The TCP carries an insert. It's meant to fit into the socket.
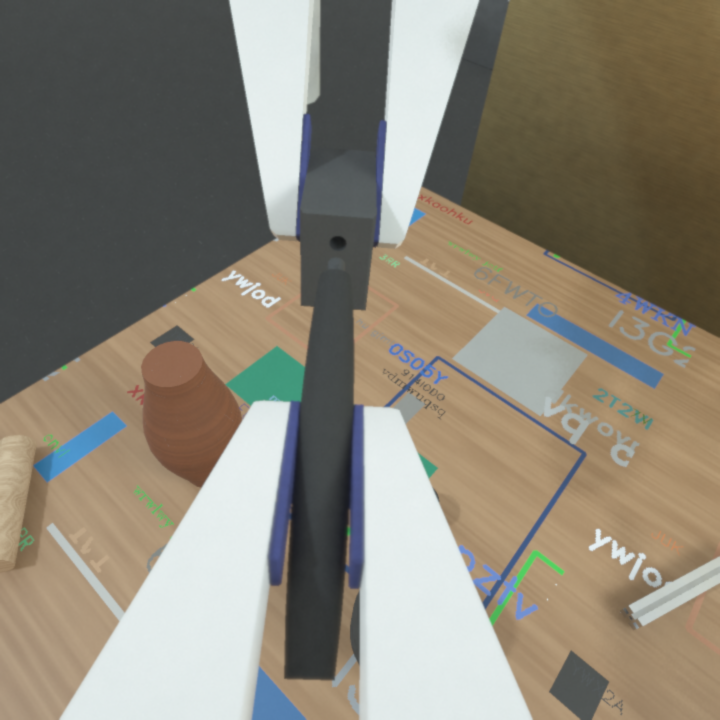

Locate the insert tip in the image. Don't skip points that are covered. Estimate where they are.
[336, 263]
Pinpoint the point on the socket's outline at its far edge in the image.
[337, 250]
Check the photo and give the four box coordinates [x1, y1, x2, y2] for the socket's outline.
[329, 235, 346, 250]
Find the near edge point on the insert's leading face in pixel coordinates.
[336, 257]
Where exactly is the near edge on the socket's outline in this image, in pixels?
[338, 235]
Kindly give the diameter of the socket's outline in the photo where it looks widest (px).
17 px
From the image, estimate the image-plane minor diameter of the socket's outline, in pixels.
15 px
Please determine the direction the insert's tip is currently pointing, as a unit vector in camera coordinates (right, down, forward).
[0.02, -0.85, 0.53]
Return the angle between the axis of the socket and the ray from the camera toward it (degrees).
33 degrees
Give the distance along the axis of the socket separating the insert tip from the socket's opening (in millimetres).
11.8 mm
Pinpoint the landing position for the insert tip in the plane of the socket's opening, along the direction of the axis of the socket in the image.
[338, 233]
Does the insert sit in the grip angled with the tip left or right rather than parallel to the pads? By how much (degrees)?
0 degrees
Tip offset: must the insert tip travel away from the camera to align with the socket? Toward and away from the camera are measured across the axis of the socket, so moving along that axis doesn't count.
Yes
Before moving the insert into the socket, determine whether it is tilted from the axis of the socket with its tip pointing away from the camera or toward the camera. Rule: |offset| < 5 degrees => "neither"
Toward
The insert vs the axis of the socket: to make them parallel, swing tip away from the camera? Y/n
Yes
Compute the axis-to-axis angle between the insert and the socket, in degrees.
12 degrees
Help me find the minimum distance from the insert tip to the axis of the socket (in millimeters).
2.6 mm
